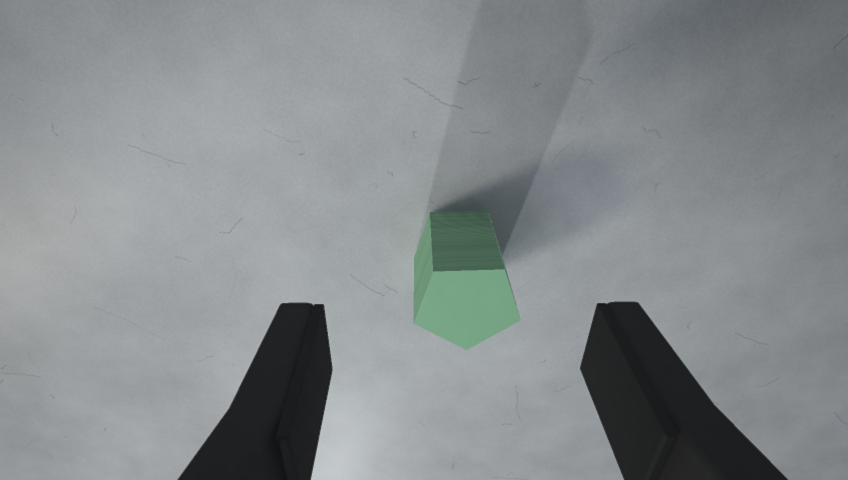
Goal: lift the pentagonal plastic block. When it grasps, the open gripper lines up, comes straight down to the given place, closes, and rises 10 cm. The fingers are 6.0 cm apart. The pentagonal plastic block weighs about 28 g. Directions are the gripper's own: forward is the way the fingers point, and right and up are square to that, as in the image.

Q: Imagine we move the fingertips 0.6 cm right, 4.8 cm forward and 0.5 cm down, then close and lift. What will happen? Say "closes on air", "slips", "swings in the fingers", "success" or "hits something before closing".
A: success

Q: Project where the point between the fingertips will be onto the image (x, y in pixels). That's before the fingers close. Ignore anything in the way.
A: (464, 245)
